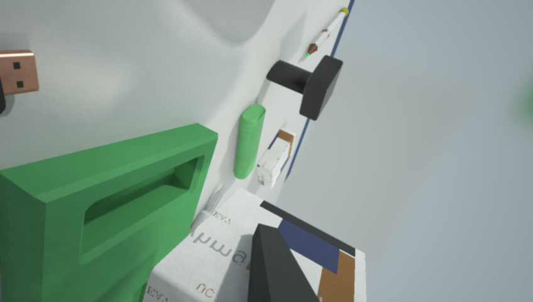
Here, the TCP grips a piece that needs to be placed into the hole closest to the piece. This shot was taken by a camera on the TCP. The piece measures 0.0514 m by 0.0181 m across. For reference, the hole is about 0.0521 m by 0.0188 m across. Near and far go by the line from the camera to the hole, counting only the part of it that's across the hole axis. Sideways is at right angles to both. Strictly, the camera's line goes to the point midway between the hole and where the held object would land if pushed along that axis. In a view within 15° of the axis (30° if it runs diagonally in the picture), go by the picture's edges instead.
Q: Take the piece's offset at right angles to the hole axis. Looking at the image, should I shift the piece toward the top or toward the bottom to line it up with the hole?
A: Shift it toward the top of the image.
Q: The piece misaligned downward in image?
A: Yes
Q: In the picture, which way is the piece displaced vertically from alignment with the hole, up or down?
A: Down
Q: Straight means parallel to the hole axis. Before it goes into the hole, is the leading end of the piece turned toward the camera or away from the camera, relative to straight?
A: toward
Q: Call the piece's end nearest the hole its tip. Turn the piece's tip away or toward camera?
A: away
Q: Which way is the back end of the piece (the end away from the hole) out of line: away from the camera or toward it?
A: Away from the camera
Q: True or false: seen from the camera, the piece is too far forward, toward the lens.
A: True
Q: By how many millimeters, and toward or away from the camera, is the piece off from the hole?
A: 3 mm toward the camera.
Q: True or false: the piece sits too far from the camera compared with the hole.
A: False
